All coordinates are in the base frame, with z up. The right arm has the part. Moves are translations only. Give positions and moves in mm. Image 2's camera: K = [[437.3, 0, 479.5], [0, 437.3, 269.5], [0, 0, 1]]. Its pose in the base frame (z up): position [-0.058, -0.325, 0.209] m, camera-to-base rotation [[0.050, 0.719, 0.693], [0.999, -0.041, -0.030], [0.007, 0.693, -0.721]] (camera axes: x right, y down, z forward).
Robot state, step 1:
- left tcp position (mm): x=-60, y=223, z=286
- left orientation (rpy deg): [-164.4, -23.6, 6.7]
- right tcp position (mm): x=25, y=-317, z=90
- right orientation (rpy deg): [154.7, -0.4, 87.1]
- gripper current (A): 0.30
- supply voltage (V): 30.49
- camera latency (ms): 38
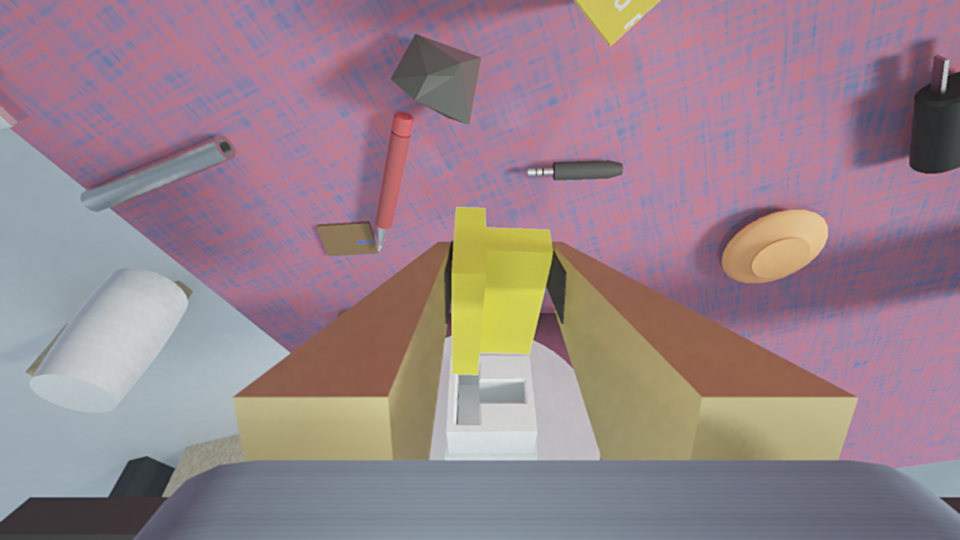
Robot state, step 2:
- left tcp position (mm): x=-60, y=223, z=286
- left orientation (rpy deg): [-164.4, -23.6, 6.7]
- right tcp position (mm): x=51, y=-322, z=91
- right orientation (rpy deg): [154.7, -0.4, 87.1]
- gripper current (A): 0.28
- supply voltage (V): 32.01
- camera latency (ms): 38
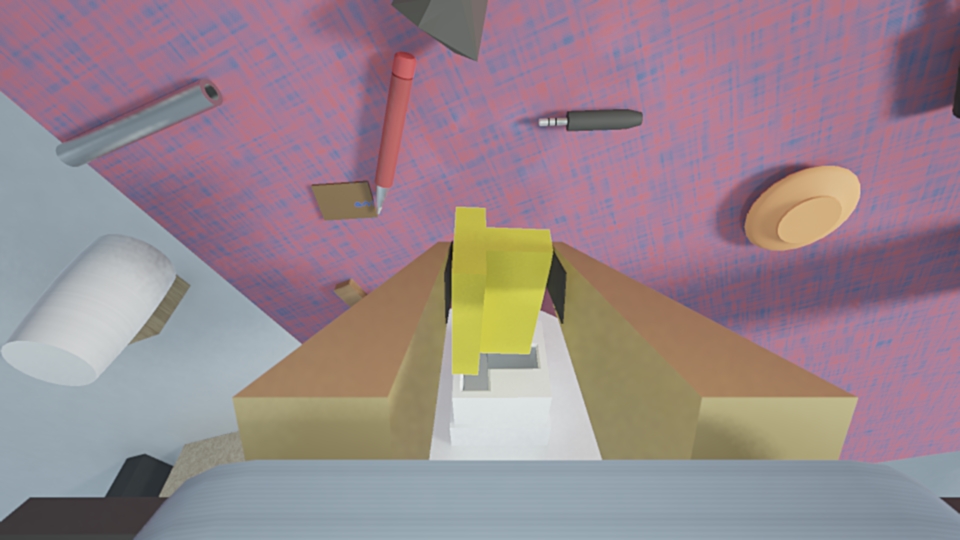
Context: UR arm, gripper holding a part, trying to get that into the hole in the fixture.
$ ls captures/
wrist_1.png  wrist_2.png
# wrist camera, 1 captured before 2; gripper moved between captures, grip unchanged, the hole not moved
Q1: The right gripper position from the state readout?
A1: x=51, y=-322, z=91

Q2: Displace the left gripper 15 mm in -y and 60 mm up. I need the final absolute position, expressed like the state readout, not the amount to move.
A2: x=-60, y=208, z=346
